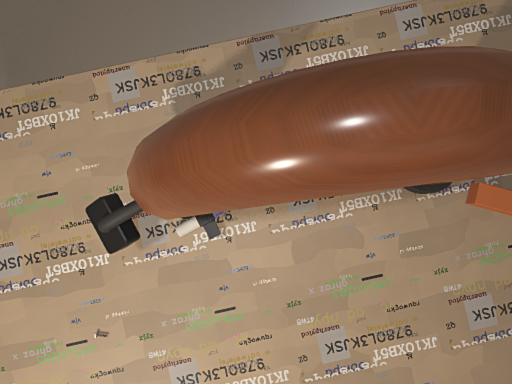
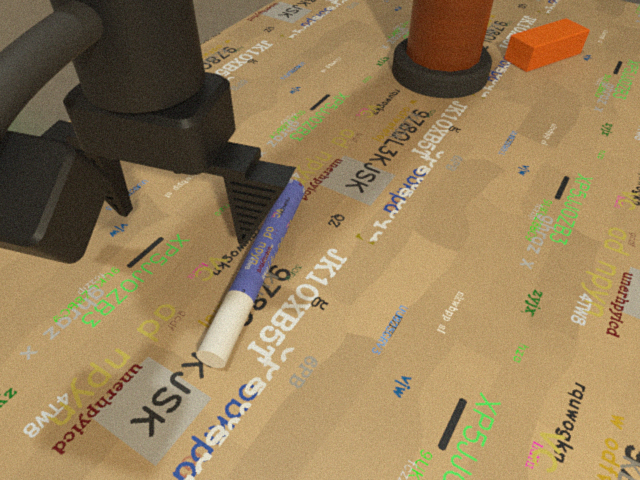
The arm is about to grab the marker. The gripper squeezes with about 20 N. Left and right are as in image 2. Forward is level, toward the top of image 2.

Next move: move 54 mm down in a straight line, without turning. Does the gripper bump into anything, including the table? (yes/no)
yes
